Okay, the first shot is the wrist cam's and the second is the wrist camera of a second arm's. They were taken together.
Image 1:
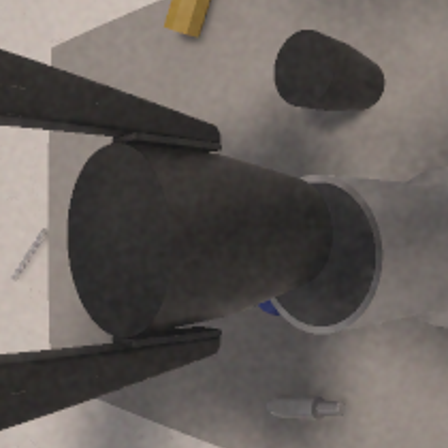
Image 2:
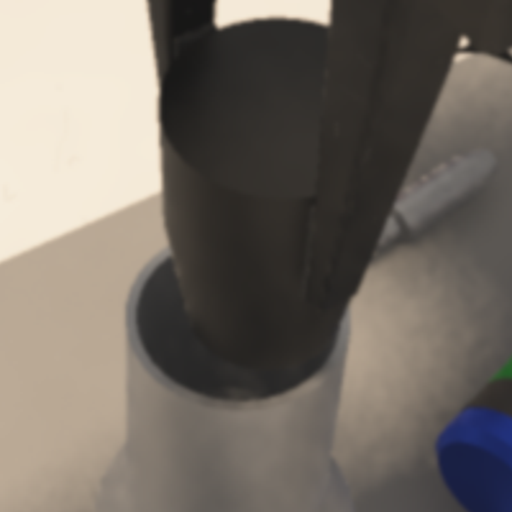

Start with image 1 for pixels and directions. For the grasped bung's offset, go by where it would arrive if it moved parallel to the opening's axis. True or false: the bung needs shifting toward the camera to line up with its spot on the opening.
True
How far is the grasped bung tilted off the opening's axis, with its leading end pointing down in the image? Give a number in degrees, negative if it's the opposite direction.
-1
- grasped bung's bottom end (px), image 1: (289, 232)
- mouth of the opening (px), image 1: (315, 254)
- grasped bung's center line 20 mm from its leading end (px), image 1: (196, 236)
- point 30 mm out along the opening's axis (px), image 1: (179, 261)
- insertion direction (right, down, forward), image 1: [0.75, -0.02, 0.66]
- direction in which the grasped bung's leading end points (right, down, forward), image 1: [0.76, -0.04, 0.65]
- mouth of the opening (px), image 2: (237, 316)
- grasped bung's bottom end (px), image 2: (264, 307)
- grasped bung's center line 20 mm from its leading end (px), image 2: (273, 196)
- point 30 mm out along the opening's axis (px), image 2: (248, 154)
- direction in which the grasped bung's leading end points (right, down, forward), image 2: [0.02, 0.57, 0.82]
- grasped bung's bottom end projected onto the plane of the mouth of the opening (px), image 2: (261, 335)
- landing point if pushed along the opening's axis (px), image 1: (311, 231)
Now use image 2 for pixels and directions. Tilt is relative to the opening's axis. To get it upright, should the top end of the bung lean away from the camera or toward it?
toward
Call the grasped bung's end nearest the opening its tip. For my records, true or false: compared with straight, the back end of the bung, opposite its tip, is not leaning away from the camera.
False
